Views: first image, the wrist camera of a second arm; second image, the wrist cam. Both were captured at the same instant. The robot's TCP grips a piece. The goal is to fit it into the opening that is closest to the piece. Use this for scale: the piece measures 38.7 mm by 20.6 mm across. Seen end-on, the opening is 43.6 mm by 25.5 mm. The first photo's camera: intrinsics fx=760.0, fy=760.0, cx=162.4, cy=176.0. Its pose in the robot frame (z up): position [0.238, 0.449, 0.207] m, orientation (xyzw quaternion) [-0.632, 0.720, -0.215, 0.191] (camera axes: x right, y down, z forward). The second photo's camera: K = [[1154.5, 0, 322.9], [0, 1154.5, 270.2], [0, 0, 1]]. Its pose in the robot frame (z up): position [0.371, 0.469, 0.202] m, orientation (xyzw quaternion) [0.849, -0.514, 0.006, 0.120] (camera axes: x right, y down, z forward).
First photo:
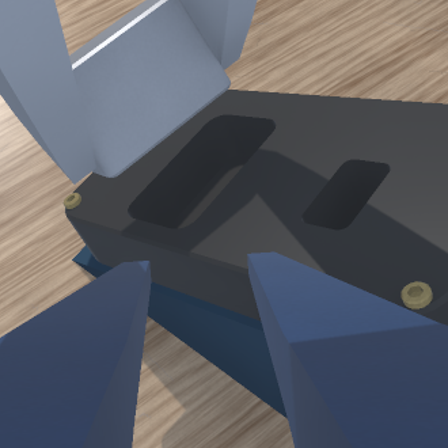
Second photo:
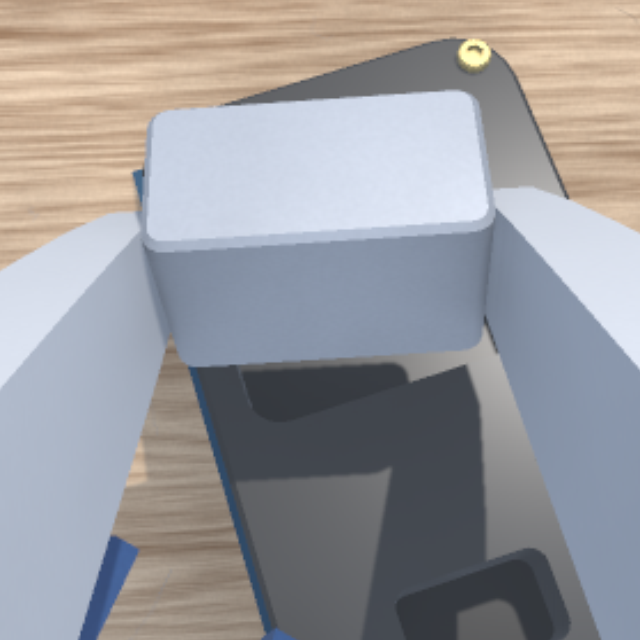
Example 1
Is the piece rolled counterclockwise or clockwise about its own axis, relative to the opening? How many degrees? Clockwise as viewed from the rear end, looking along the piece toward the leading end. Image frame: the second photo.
clockwise, 15 degrees

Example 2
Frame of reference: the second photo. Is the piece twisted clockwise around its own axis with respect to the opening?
yes

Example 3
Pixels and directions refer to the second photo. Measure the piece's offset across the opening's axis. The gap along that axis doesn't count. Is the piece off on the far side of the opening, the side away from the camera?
No

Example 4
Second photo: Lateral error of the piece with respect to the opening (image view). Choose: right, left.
Left

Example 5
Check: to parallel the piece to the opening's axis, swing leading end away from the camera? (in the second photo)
yes
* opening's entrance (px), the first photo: (201, 167)
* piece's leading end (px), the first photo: (160, 129)
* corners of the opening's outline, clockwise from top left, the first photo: (215, 113), (283, 120), (185, 232), (120, 214)
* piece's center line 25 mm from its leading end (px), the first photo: (103, 44)
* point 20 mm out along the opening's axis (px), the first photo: (170, 108)
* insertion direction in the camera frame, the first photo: [0.43, 0.74, 0.52]
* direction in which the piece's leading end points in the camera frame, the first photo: [0.54, 0.79, 0.30]
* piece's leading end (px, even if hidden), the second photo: (327, 293)
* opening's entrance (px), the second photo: (373, 305)
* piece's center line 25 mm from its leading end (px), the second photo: (315, 172)
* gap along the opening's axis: 19.4 mm
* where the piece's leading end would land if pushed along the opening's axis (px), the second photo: (332, 336)
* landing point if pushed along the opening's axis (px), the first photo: (192, 186)

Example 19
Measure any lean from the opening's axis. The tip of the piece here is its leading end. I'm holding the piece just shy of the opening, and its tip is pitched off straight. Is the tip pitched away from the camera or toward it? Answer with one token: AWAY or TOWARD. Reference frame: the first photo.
TOWARD

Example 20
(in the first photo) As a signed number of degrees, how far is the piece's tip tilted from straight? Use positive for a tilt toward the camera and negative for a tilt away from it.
+14°

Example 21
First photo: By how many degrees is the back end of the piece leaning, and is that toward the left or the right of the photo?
5°, toward the left.

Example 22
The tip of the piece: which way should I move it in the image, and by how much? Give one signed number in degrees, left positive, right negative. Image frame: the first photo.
5°
